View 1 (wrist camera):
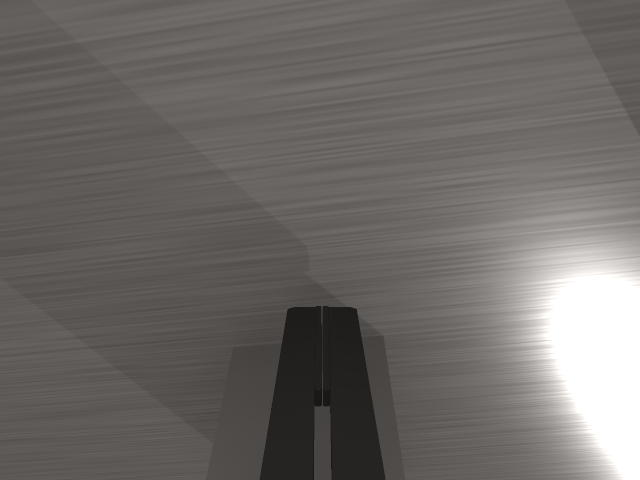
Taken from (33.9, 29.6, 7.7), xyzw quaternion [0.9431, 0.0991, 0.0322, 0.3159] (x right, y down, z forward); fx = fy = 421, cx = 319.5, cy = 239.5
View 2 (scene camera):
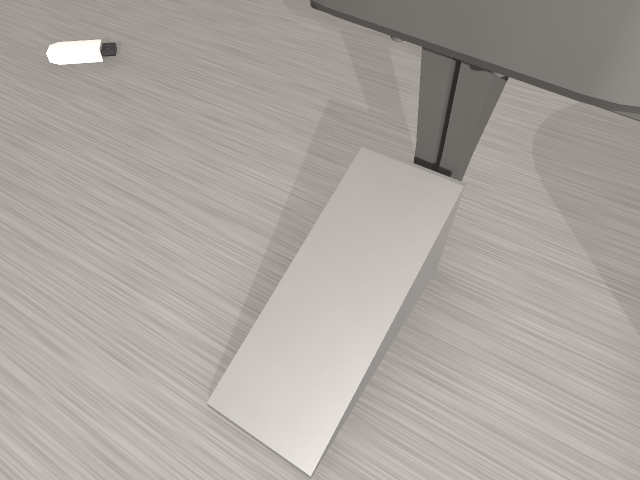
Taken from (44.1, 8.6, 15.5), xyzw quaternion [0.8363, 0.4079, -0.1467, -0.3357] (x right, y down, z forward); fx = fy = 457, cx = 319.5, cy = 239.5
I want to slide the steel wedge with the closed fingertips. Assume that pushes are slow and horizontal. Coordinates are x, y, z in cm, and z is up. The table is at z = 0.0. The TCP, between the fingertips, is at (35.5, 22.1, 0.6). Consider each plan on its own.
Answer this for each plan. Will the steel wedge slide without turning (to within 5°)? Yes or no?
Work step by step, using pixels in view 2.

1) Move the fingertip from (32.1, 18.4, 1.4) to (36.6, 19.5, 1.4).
Center of mass: (359, 277)
Path: (314, 202) to (403, 250)
Looking along the push, its line passes 2.5 cm left of the center of mass.
Pushing on the left turns it clockwise.
Answer: No

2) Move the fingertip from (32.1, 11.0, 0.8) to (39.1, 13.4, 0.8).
Center of mass: (359, 277)
Path: (168, 290) to (325, 387)
Looking along the push, its line passes 4.2 cm right of the center of mass.
Pushing on the right turns it counterclockwise.
Answer: No

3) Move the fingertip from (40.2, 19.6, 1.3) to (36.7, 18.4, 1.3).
Center of mass: (359, 277)
Path: (472, 308) to (385, 266)
Looking along the push, its line passes 1.4 cm right of the center of mass.
Pushing on the right turns it counterclockwise.
Answer: No
